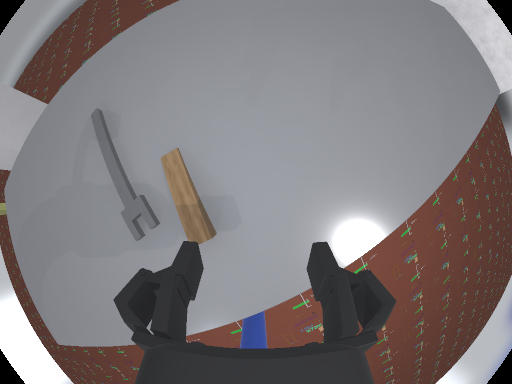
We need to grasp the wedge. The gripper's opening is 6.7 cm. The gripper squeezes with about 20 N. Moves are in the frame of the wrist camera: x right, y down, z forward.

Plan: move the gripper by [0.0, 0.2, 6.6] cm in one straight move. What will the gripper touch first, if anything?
The wedge

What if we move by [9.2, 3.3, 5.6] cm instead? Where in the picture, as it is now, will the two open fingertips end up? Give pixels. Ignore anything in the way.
[316, 267] and [372, 259]

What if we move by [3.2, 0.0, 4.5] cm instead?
[253, 239] and [329, 237]
